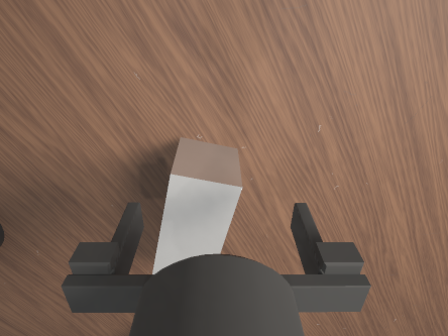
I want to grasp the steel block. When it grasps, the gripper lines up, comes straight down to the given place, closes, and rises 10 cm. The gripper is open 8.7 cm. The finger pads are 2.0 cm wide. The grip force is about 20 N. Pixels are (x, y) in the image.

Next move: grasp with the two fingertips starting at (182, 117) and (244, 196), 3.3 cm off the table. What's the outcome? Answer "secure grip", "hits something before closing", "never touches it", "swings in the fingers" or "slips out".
slips out
